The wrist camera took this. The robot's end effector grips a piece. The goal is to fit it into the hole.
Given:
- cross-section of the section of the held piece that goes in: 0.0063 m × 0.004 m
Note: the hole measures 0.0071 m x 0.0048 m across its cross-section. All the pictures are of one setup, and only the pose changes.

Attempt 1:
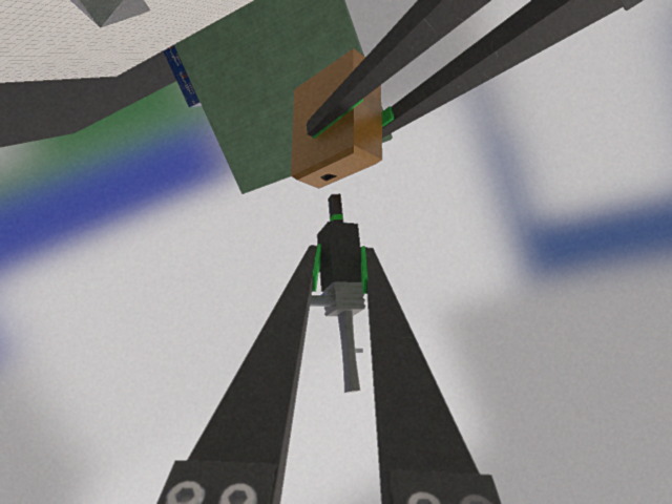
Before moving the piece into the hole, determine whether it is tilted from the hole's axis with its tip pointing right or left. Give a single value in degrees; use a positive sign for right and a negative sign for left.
-5.4

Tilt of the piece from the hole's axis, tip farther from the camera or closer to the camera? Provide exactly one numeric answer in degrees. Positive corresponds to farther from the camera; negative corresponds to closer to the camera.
3.7

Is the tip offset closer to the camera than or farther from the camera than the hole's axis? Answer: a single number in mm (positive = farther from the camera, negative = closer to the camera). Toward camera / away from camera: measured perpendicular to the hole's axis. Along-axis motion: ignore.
-2.8

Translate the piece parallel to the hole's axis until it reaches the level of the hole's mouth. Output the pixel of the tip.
(334, 174)

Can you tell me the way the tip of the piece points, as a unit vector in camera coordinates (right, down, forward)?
[-0.09, -0.93, 0.35]

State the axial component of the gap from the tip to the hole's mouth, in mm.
9.8 mm

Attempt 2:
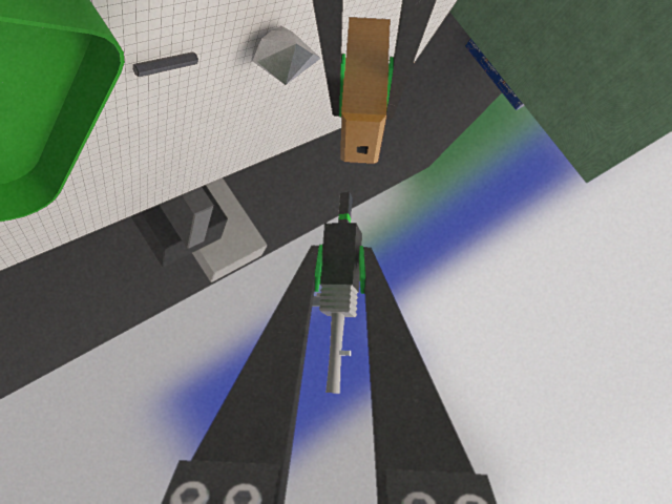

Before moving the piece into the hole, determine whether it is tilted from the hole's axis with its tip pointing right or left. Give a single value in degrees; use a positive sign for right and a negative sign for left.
0.0

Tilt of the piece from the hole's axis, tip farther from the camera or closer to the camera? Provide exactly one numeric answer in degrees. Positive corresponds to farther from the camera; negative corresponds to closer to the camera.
0.0

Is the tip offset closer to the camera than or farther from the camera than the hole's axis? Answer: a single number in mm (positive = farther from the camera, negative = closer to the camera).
-0.3

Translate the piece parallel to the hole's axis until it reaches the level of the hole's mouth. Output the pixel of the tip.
(349, 148)

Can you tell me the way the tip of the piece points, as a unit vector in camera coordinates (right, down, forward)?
[0.07, -0.96, 0.28]

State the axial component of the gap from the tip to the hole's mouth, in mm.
20.2 mm
